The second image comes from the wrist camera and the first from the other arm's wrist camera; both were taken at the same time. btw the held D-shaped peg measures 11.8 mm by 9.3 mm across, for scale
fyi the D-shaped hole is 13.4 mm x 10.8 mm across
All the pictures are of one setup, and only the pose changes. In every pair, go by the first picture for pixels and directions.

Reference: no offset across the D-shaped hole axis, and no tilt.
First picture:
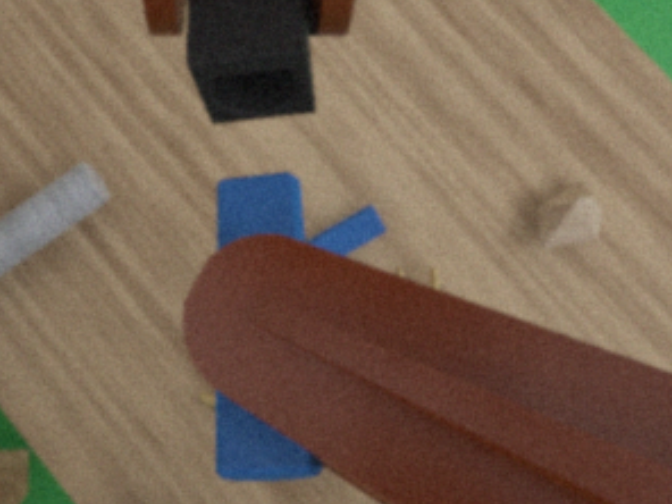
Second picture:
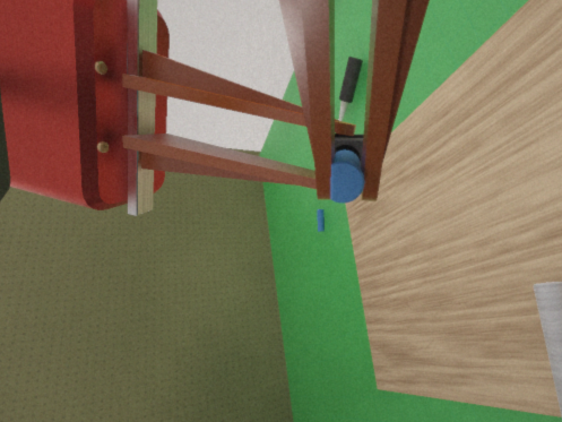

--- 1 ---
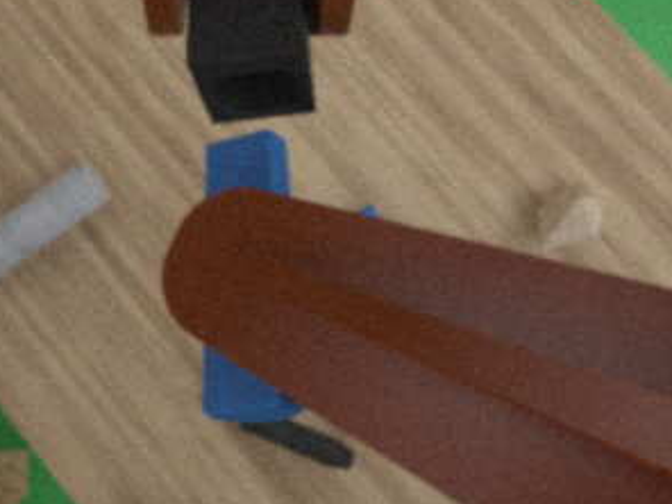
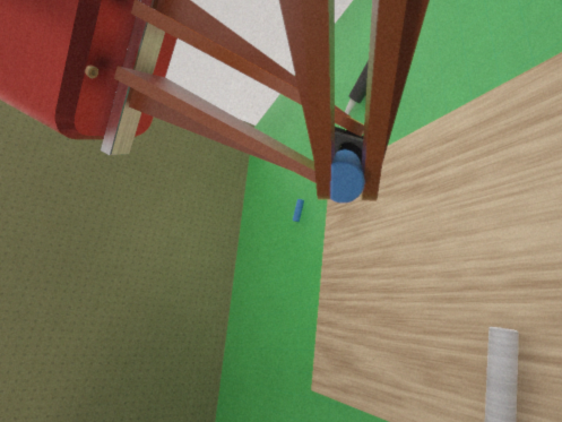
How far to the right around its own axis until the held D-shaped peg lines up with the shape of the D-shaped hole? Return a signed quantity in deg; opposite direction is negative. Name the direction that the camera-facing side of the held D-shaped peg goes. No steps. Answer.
15
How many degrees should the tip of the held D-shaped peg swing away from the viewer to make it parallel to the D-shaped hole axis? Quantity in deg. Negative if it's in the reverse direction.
0
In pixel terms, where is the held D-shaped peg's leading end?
(246,145)
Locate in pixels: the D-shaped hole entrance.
(254,90)
